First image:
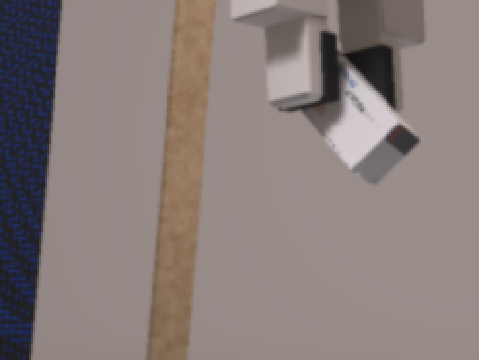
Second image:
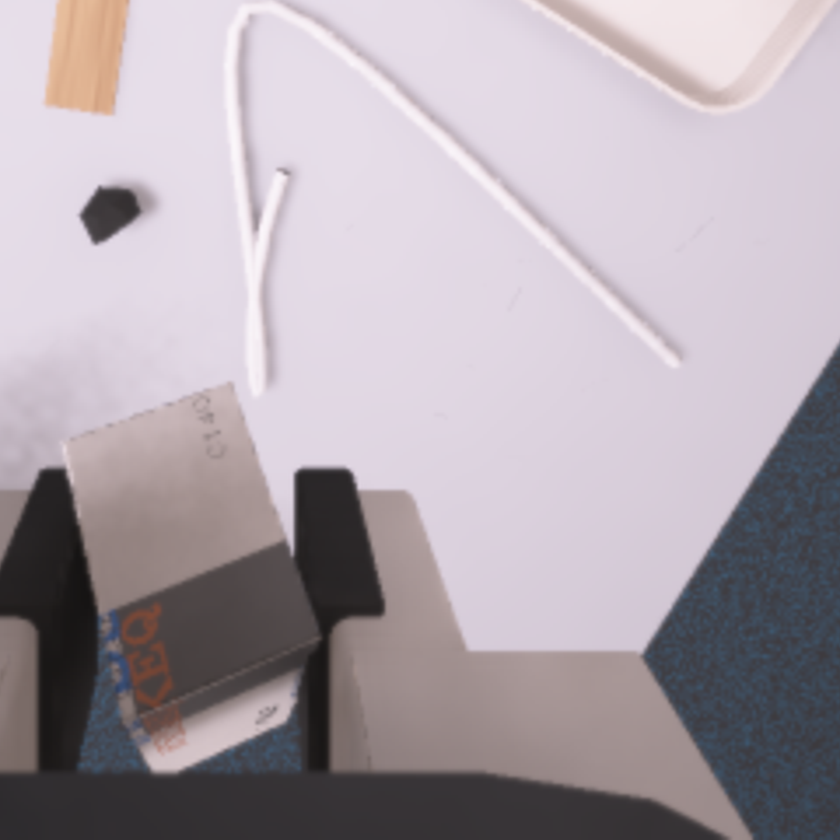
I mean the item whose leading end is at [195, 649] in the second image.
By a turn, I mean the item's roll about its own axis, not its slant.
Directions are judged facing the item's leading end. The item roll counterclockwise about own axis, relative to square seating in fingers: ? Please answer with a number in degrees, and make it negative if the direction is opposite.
-20
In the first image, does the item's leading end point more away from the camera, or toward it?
Toward
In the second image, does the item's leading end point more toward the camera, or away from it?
Away
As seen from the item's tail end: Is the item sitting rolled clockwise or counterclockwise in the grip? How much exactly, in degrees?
Counterclockwise, 20 deg
